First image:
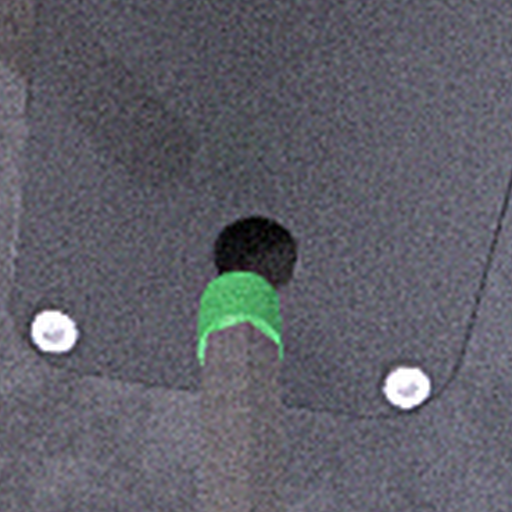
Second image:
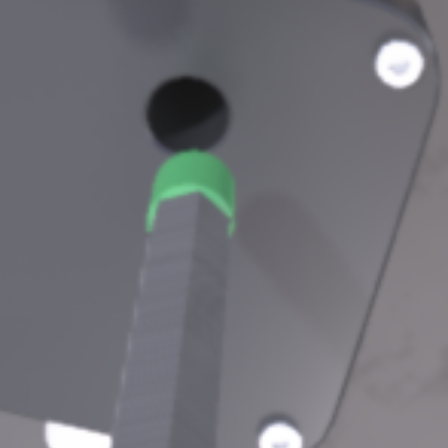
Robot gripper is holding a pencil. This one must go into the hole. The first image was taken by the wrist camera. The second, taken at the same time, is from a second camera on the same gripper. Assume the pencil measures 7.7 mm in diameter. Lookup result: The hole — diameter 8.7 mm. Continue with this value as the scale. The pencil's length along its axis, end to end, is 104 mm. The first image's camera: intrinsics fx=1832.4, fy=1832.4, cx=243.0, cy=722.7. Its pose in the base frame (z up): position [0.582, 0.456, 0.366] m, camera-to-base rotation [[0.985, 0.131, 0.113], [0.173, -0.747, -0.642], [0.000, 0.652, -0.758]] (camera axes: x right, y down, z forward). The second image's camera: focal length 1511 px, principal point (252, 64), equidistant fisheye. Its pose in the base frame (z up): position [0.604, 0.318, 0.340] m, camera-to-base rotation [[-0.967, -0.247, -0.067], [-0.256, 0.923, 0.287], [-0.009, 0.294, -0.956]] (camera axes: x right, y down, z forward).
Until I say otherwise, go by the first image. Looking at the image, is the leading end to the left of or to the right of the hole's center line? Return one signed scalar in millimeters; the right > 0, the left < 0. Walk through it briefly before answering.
Leading end at (239, 303), hole at (255, 258)
Gap along the axis ≈ 13.7 mm
Pushed straight in, it lands at (239, 239)
Its miss has a component of 15.1 px to the left
Scale that way ≈ 9.71 px/mm
Offset = 15.1 / 9.71 = 1.6 mm
Final answer: -1.6

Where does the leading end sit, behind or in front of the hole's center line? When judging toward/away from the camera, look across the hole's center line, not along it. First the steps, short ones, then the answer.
The first image: leading end at (239, 303), hole at (255, 258)
The second image: leading end at (195, 185), hole at (187, 117)
Let g be the gap along the axis, d the offset away from the first image's camera, and s the offset to the right in the first image
s ≈ -1.6 mm
In the first image it looks 4.3 mm out along the axis: 0.45 g + 0.9 d + 0.01 s = 4.3
In the second image it looks 6.4 mm out along the axis: 0.33 g - 0.94 d + 0.07 s = 6.4
Solving: g = 13.8 mm, d = -2.1 mm
Final answer: in front

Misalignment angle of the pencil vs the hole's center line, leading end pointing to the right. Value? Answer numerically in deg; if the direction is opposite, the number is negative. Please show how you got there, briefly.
Leading end at (239, 303)
30 mm back along its center line: (240, 472)
If it were straight, that would be at (239, 473)
The difference has a component of 1.6 px to the right
At about 11.84 px/mm, that's 1.6 / 11.84 = 0.1 mm
Its tail end leans asin(0.1 / 30) = 0° that way
Final answer: 0

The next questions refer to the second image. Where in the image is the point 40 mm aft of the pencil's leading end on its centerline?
(168, 392)

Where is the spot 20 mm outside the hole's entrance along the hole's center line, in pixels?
(176, 188)

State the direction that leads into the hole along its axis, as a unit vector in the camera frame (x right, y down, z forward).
[0.01, -0.29, 0.96]

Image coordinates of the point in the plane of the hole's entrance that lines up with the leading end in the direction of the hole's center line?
(201, 136)

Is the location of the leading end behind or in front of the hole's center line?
behind

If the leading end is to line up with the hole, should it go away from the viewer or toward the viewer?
toward
